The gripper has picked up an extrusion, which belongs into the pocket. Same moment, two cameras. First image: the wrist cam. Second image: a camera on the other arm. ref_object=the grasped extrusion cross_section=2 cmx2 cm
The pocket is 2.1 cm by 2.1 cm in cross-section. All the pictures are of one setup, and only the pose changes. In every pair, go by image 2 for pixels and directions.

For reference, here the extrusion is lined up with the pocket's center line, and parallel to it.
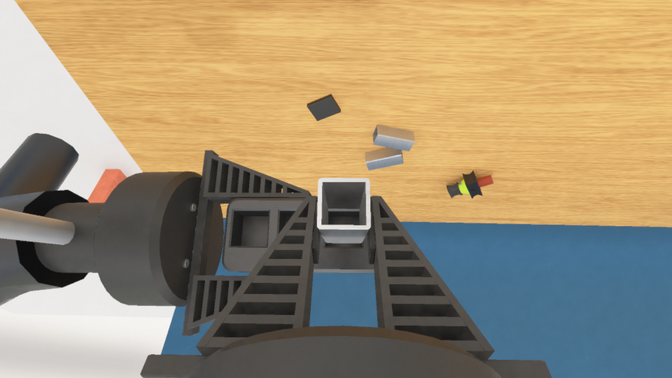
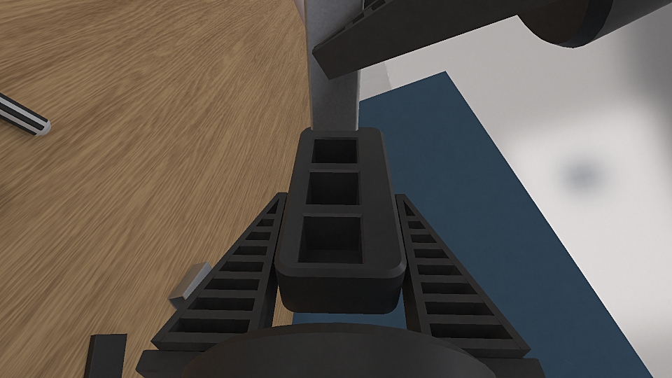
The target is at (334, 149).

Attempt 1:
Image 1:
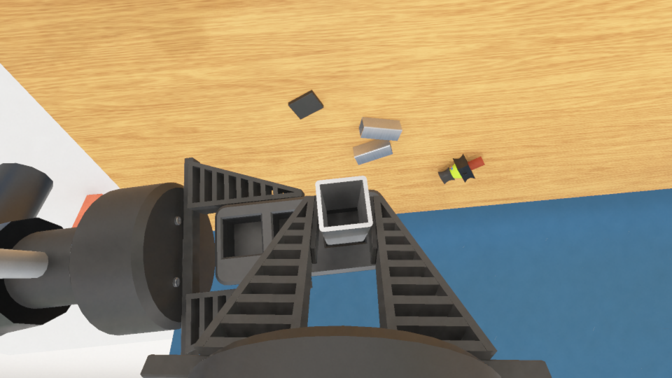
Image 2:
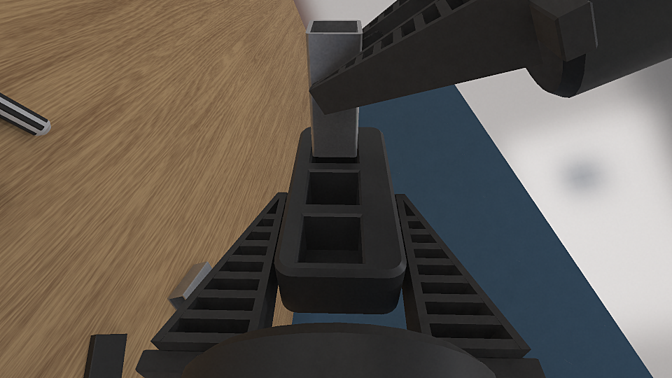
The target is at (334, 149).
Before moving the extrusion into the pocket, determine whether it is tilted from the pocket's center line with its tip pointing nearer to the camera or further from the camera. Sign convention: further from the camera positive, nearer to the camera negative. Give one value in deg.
+0.2

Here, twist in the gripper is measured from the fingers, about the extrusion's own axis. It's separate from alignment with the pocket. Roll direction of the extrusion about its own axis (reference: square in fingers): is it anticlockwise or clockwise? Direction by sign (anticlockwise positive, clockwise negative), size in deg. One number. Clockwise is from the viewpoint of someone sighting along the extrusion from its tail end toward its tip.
+6.6

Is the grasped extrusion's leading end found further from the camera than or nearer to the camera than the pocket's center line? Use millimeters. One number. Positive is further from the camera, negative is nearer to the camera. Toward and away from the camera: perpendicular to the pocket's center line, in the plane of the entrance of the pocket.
+0.1
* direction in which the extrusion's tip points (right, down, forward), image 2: [0.00, 0.77, 0.64]

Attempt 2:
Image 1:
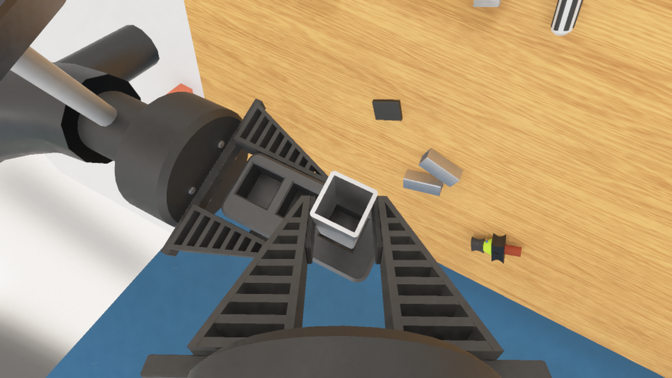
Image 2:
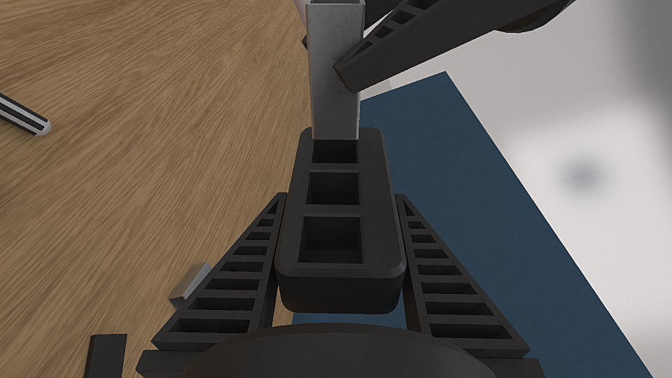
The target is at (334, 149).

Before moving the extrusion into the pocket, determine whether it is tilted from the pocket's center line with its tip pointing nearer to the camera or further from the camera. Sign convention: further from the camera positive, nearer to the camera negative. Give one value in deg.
+0.5

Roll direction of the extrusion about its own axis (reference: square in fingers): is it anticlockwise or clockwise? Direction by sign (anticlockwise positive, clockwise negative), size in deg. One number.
-25.9

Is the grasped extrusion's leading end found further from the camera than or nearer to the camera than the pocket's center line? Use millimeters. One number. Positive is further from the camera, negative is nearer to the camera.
+0.2
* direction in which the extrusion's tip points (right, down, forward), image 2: [0.00, 0.76, 0.64]

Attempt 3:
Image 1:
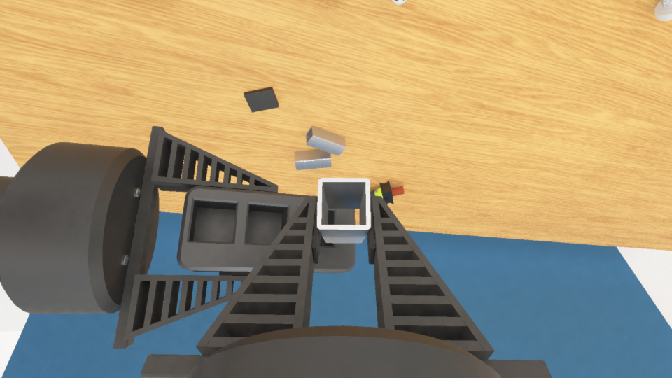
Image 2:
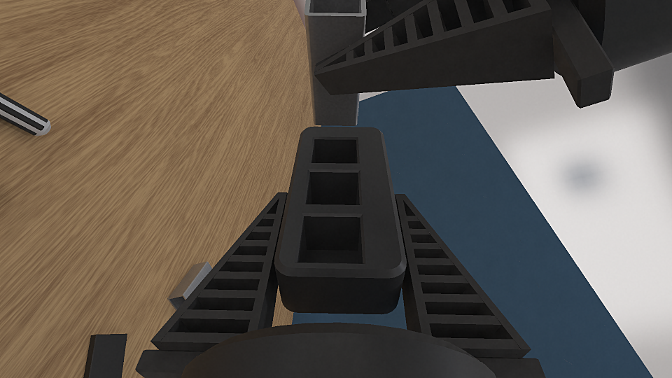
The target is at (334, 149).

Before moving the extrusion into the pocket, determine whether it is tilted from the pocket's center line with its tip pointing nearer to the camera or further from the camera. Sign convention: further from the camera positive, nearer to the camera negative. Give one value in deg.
+19.4

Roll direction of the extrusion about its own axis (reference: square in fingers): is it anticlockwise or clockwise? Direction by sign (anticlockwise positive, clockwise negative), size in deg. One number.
0.0

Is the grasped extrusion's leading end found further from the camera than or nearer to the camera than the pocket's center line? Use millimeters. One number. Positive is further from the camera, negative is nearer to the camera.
+10.8
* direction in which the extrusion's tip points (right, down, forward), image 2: [0.00, 0.51, 0.86]

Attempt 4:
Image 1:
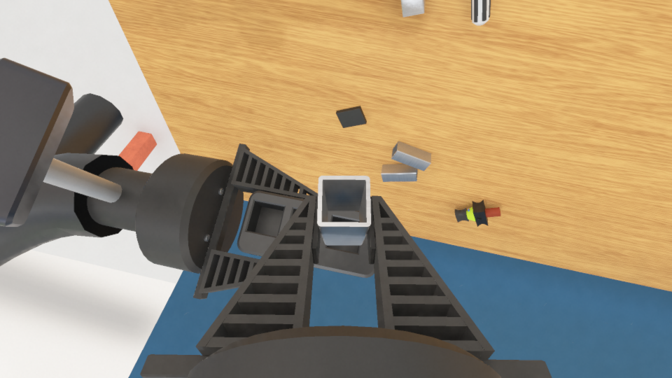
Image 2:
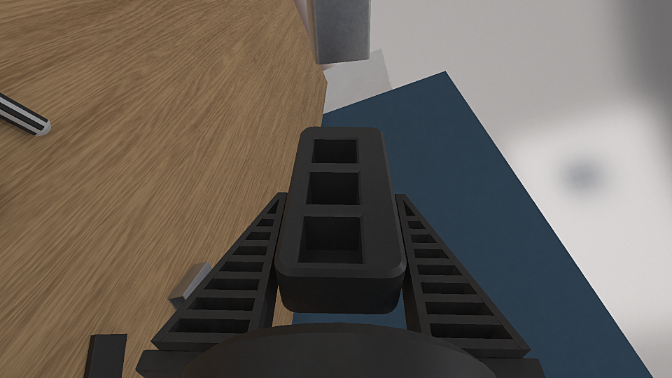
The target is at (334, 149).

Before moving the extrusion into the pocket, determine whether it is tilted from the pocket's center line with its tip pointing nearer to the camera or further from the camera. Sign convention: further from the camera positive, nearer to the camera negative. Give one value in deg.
+0.1

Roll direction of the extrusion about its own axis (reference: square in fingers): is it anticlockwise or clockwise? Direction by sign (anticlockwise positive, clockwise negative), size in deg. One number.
0.0

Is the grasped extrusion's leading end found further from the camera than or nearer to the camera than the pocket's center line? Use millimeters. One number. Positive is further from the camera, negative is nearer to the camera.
-0.9
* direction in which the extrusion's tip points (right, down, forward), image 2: [0.04, 0.77, 0.64]
